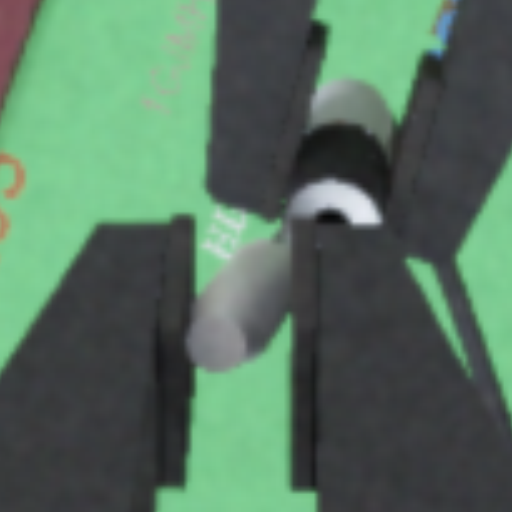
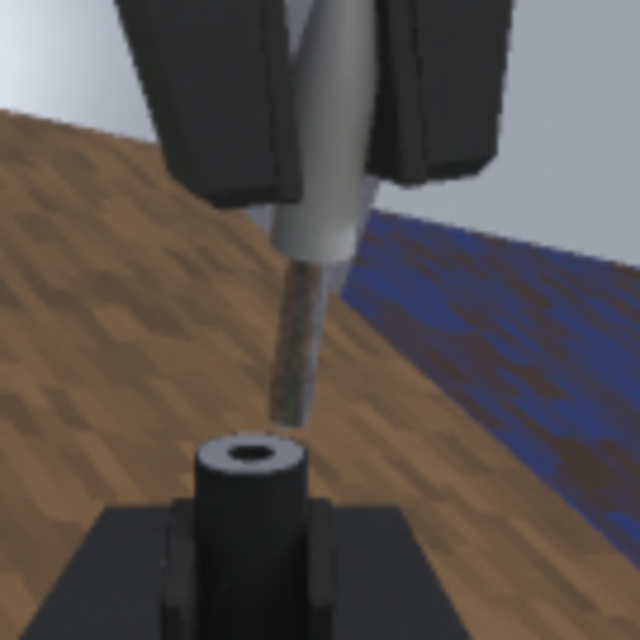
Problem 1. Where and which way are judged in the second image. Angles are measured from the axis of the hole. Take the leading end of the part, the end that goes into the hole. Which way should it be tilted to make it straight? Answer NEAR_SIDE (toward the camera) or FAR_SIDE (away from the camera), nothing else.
NEAR_SIDE

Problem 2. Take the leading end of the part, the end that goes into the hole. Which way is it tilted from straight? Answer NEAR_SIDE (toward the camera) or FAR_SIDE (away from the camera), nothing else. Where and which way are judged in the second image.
FAR_SIDE

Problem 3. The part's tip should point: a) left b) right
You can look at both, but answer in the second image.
b

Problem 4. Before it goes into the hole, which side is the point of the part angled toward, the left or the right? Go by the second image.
It's angled toward the left.

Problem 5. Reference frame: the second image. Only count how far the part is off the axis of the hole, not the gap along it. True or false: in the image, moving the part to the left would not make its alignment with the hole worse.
True

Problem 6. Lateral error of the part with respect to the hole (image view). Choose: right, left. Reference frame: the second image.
Right

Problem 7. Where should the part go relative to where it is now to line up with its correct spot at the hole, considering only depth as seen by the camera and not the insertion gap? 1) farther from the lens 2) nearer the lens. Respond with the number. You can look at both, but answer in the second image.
2

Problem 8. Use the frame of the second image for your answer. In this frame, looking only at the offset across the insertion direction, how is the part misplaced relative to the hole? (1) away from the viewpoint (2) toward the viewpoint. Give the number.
1
